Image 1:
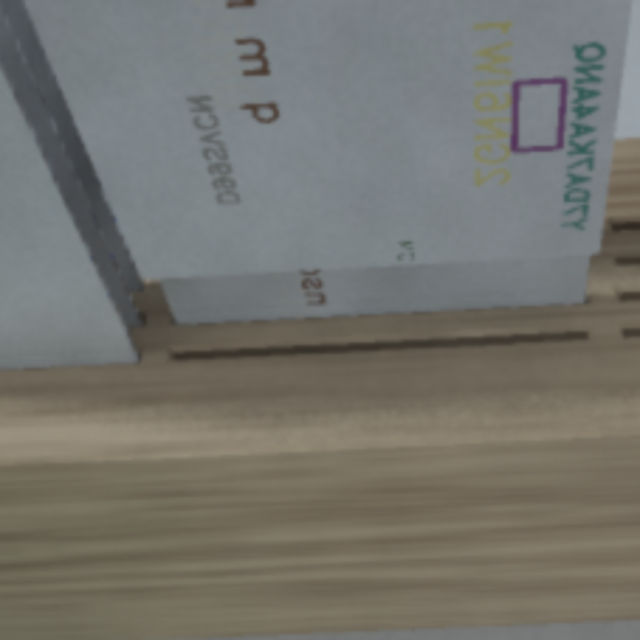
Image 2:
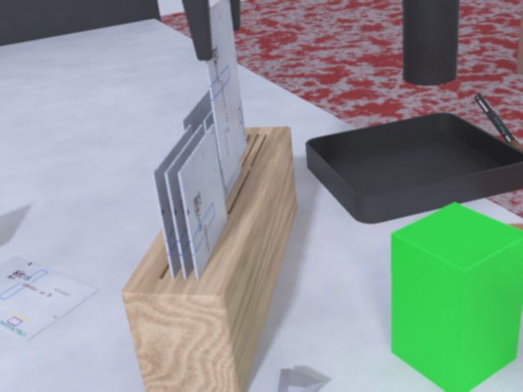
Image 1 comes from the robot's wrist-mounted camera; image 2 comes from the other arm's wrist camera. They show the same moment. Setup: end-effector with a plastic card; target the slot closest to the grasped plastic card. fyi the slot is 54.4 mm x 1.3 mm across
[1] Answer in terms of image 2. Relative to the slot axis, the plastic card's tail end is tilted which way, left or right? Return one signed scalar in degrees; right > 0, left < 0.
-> -0.3
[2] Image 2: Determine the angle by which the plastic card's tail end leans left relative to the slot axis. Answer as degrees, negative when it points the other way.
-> 0.3
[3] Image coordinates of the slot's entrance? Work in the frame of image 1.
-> (379, 343)
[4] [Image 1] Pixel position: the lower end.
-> (368, 265)
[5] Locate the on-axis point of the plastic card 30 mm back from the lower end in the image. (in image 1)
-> (338, 54)
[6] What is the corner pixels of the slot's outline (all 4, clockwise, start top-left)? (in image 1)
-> (179, 349), (581, 328), (582, 337), (179, 357)
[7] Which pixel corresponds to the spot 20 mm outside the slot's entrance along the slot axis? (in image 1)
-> (364, 238)
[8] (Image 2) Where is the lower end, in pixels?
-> (236, 165)
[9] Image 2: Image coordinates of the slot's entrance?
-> (239, 190)
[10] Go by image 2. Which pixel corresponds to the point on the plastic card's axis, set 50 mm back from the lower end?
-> (224, 76)
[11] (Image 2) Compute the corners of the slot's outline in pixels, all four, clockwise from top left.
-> (247, 170), (250, 170), (229, 212), (227, 212)
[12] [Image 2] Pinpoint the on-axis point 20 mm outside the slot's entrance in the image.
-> (235, 157)
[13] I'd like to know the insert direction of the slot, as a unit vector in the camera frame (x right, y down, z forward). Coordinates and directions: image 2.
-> [0.10, 0.89, 0.45]
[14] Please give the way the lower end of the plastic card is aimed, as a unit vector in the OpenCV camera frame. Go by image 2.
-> [0.10, 0.89, 0.45]
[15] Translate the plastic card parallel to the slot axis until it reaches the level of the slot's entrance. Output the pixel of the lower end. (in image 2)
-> (239, 190)
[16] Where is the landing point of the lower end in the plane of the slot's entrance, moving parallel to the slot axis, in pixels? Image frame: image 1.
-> (379, 342)
